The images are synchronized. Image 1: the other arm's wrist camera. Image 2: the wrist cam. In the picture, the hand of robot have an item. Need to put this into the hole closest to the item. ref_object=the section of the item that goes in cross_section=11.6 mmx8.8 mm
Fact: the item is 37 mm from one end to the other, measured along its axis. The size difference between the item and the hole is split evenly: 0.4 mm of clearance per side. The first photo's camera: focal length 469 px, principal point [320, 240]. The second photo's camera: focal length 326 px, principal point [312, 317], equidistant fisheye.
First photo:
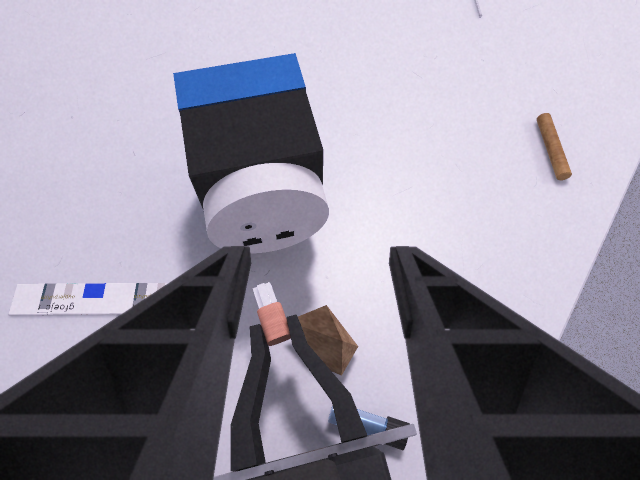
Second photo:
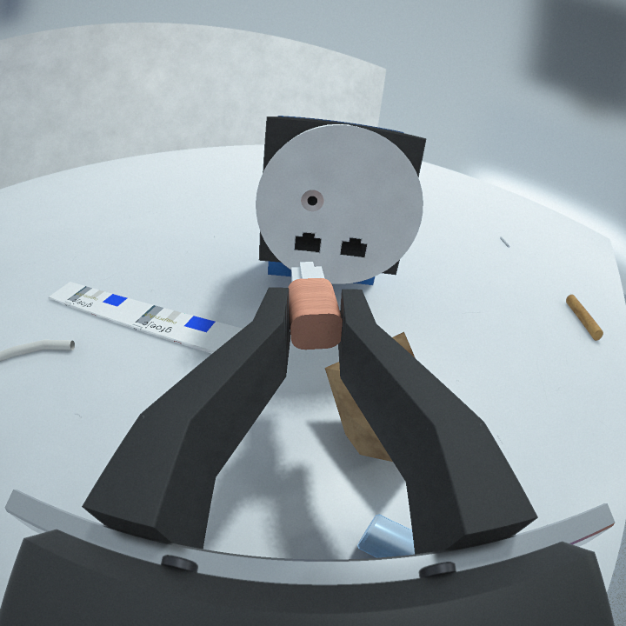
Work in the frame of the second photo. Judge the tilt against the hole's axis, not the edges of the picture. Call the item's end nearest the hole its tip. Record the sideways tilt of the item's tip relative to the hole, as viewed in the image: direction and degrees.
Left, 7°

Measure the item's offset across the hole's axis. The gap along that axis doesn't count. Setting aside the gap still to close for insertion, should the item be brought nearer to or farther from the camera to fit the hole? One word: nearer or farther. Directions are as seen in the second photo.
farther

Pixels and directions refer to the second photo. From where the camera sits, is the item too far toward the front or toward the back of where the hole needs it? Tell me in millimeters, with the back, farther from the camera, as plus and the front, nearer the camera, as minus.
-1 mm

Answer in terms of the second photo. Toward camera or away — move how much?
1 mm away from the camera.

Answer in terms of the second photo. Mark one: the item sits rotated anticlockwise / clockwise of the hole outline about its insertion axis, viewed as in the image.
anticlockwise

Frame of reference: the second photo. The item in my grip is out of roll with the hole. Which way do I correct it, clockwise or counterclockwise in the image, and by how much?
Clockwise, by 5°.
